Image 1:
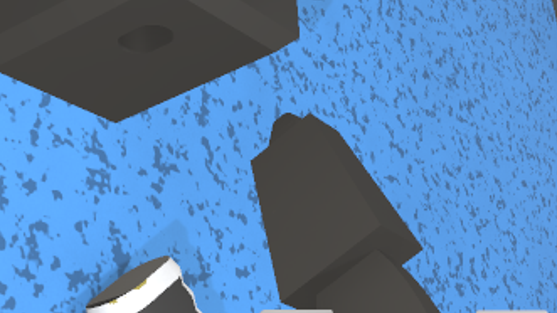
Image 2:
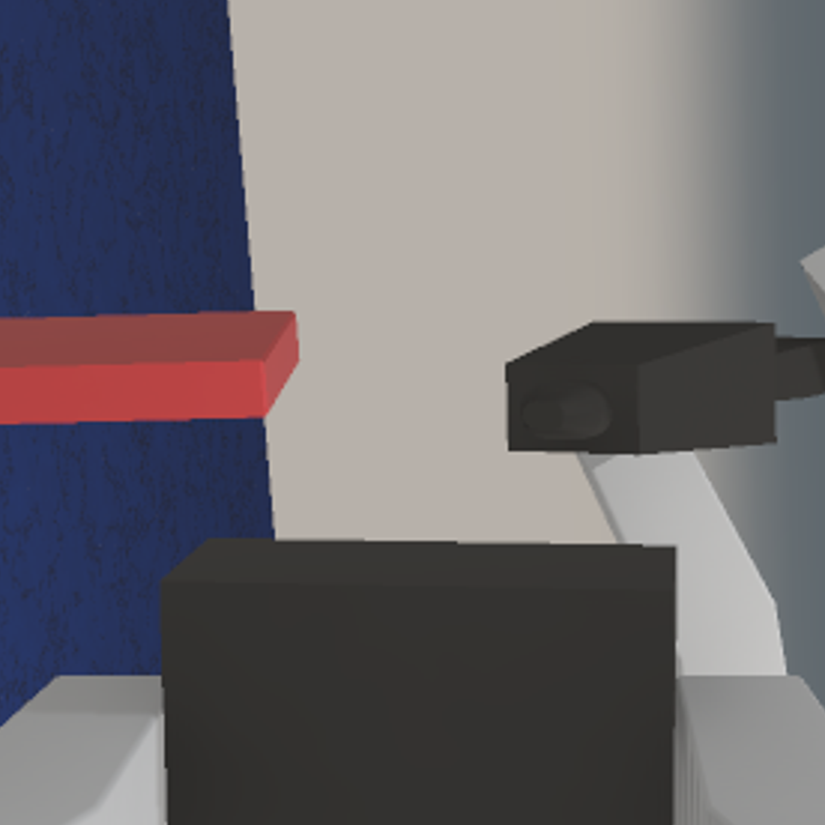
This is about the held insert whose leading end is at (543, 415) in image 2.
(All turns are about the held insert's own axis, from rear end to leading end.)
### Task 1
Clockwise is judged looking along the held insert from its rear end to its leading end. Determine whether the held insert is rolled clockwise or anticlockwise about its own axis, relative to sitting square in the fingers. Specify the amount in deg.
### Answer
32 degrees anticlockwise
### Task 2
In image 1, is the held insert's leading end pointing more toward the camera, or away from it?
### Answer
Away
